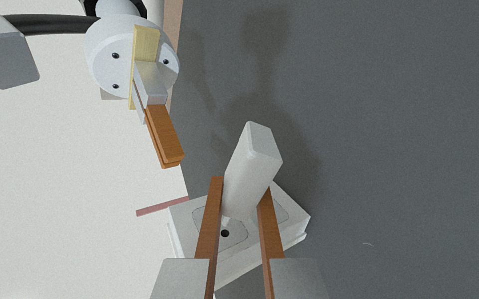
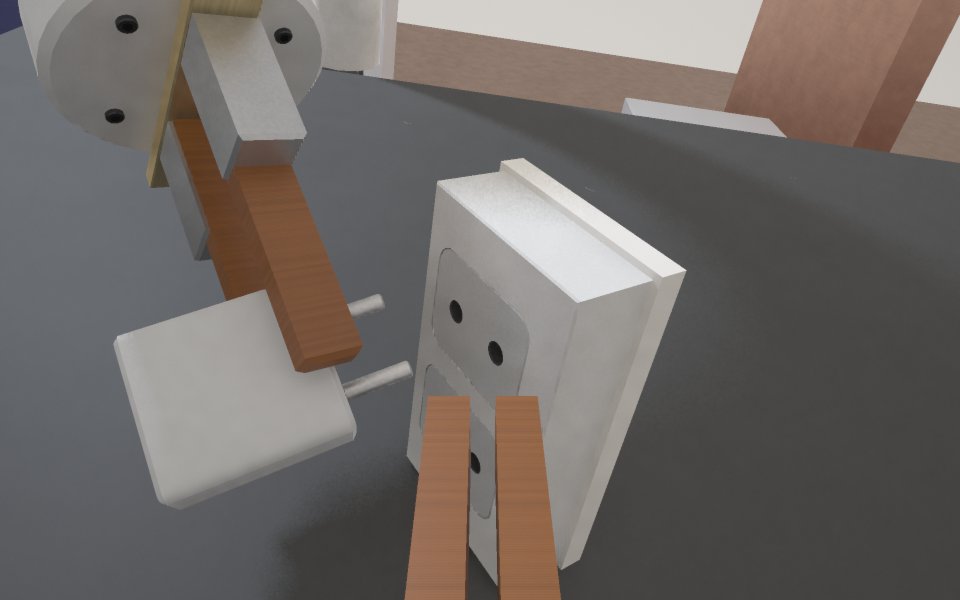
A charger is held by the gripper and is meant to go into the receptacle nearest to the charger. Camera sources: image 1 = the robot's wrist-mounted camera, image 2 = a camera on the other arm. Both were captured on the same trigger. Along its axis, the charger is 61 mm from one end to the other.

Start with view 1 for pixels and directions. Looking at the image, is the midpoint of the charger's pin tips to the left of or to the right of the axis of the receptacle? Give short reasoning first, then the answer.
Tip at [225, 212], receptacle at [219, 223]
Gap along the axis ≈ 19.2 mm
Pushed straight in, it lands at [223, 230]
Its miss has a component of 4.9 px to the right
Scale that way ≈ 1.34 px/mm
Offset = 4.9 / 1.34 = 3.7 mm
Answer: Right
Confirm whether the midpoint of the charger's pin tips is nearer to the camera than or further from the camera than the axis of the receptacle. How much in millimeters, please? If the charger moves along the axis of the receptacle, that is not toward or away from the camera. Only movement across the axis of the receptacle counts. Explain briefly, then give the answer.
View 1: tip at [225, 212], receptacle at [219, 223]
View 2: tip at [396, 334], receptacle at [475, 331]
Let g be the gap along the axis, d the offset away from view 1's camera, and s the offset to the right in view 1
s ≈ 3.7 mm
In view 1 it looks 7.0 mm out along the axis: 0.62 g + 0.78 d - 0.02 s = 7.0
In view 2 it looks 19.3 mm out along the axis: 0.87 g - 0.13 d + 0.48 s = 19.3
Solving: g = 19.2 mm, d = -6.2 mm
Answer: 6.2 mm nearer
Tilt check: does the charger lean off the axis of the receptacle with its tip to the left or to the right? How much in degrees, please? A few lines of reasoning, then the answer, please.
Tip at [225, 212]
50 mm back along its center line: [255, 153]
If it were straight, that would be at [232, 148]
The difference has a component of 22.8 px to the right
At about 1.81 px/mm, that's 22.8 / 1.81 = 12.6 mm
Its back end leans asin(12.6 / 50) = 15° that way, so its tip points to the left
Answer: 15° left
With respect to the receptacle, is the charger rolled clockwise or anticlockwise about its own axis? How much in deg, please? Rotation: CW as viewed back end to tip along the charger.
30° clockwise
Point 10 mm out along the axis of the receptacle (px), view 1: [220, 214]
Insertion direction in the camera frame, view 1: [-0.12, 0.86, 0.49]
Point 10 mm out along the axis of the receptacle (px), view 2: [442, 341]
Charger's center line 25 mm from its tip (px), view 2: [299, 369]
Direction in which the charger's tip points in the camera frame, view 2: [0.90, -0.32, 0.30]
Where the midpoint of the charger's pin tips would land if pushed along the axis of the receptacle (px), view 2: [460, 316]
